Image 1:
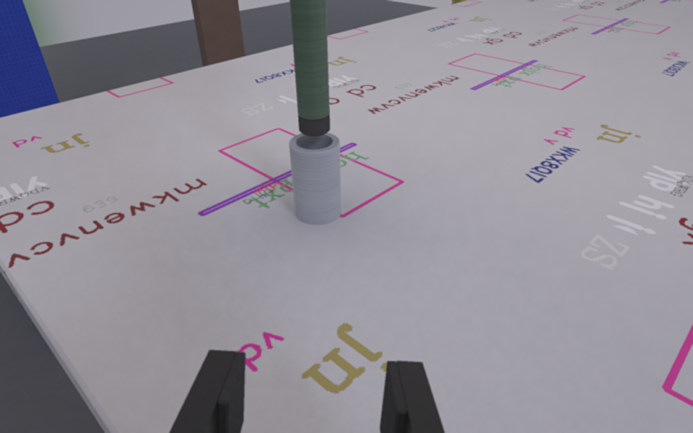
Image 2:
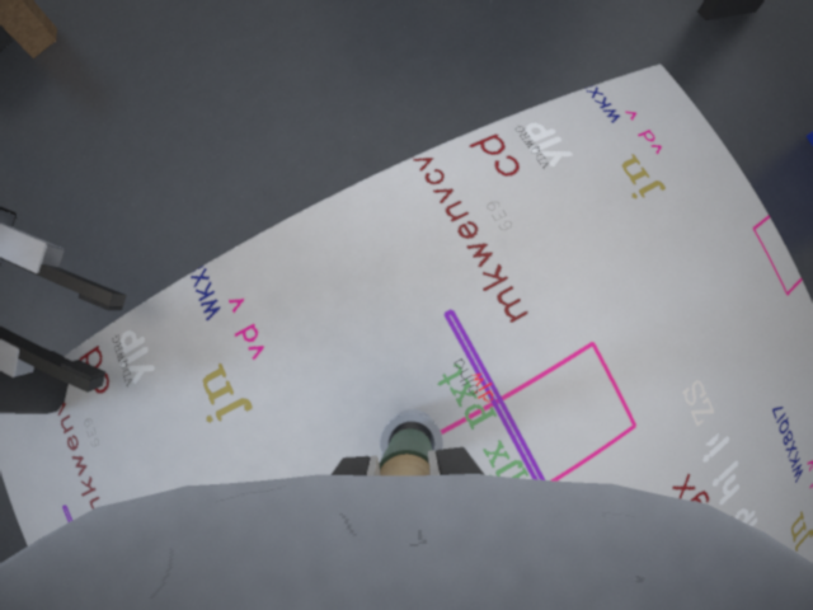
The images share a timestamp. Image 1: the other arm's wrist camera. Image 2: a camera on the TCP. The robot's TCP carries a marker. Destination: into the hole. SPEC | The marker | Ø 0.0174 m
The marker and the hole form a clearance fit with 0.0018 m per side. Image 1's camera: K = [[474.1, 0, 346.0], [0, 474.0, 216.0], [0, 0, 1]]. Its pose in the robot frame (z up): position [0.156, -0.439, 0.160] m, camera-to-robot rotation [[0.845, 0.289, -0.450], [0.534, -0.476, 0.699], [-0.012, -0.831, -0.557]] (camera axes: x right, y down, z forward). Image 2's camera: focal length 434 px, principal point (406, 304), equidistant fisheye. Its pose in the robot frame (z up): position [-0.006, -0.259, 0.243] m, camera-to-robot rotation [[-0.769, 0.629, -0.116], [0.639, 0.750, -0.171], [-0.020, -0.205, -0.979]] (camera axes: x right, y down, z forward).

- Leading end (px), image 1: (314, 130)
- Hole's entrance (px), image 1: (314, 141)
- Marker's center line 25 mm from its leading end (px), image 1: (312, 86)
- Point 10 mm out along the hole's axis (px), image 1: (313, 124)
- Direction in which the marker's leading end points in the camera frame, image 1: [0.01, 0.83, 0.56]
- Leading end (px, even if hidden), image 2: (410, 446)
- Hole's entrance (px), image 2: (411, 444)
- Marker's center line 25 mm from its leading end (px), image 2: (409, 454)
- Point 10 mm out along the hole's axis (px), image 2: (411, 446)
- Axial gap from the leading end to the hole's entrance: 6.6 mm
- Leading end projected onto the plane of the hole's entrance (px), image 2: (410, 445)
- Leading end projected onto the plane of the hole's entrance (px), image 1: (315, 141)

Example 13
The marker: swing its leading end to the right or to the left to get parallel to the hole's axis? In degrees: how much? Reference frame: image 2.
0°

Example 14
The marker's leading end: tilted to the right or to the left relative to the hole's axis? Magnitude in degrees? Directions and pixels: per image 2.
0°
